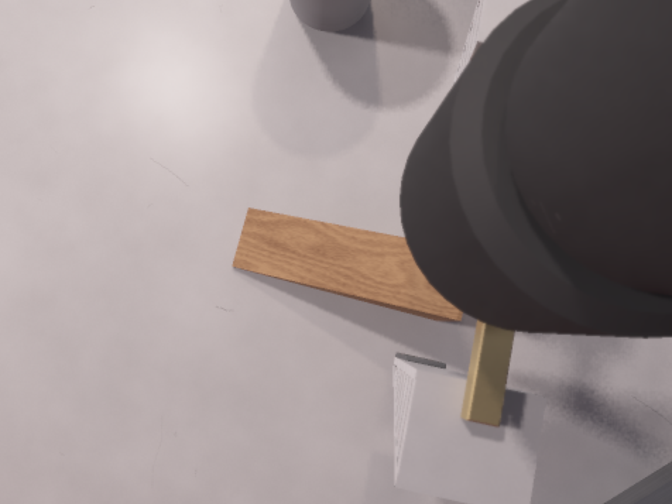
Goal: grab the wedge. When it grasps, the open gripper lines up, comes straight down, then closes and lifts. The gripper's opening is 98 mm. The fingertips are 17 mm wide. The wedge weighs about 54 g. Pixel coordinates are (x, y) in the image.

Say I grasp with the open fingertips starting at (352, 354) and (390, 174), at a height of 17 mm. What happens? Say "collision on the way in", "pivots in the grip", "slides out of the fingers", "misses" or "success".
success
